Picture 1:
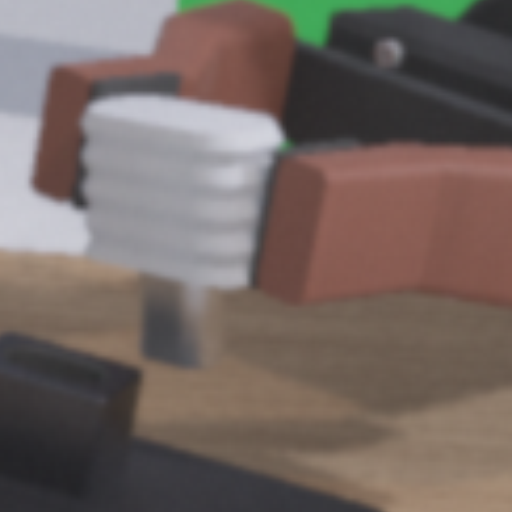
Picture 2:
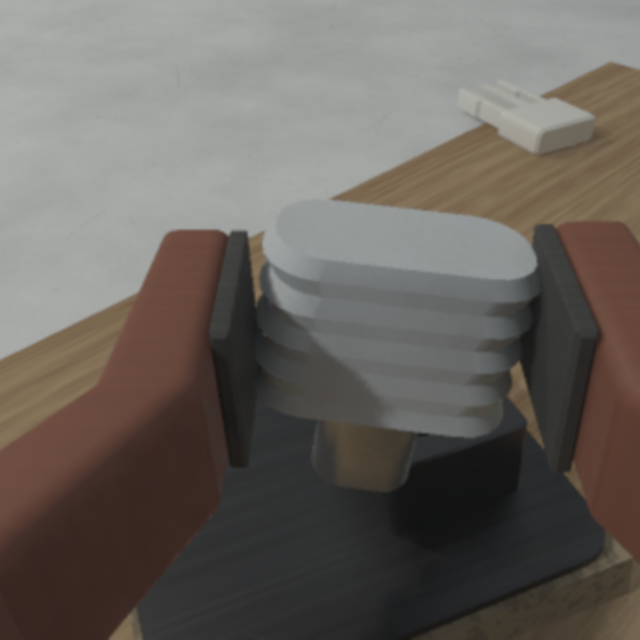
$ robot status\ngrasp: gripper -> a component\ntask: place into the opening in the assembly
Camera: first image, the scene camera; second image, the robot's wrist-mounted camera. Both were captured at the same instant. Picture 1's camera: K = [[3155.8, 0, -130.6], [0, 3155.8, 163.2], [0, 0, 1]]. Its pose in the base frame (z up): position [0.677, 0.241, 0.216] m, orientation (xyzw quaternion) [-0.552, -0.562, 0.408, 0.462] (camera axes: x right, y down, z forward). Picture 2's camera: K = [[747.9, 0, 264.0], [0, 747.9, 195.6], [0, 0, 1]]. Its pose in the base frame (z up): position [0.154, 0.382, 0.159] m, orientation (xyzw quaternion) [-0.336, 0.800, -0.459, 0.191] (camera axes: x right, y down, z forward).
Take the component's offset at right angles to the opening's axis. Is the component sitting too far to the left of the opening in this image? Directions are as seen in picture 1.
No
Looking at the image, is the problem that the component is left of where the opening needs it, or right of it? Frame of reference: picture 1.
It's right of it.
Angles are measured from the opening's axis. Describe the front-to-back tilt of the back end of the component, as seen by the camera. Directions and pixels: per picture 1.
Leaning away from the camera
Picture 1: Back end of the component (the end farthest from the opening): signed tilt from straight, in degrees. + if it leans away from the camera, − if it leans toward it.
1.7°
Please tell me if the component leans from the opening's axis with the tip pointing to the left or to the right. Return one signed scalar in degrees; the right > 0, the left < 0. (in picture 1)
10.6
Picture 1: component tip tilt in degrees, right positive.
10.6
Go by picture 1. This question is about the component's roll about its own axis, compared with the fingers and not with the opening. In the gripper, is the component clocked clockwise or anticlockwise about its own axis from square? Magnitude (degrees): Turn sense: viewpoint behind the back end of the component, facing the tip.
anticlockwise, 0.4°
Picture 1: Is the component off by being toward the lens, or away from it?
Away from the lens, 3.9 mm.
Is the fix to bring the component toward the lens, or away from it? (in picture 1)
Toward the lens, 3.9 mm.
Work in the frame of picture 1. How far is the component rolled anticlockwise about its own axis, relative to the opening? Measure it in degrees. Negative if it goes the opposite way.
-23.4
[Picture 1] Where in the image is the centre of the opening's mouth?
[54, 363]
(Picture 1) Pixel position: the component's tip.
[181, 357]
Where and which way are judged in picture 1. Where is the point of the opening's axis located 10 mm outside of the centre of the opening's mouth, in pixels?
[65, 304]
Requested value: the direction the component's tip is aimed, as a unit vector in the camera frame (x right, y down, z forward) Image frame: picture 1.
[0.03, 0.97, 0.23]
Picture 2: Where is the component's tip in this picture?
[358, 465]
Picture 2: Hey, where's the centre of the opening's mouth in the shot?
[432, 402]
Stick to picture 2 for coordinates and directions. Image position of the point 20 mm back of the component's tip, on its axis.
[379, 360]
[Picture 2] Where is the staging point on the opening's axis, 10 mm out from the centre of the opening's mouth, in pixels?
[434, 359]
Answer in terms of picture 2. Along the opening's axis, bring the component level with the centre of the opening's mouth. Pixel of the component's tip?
[359, 480]
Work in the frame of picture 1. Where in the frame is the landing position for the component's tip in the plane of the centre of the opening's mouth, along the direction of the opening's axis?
[177, 378]
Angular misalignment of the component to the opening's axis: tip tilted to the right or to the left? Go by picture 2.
left
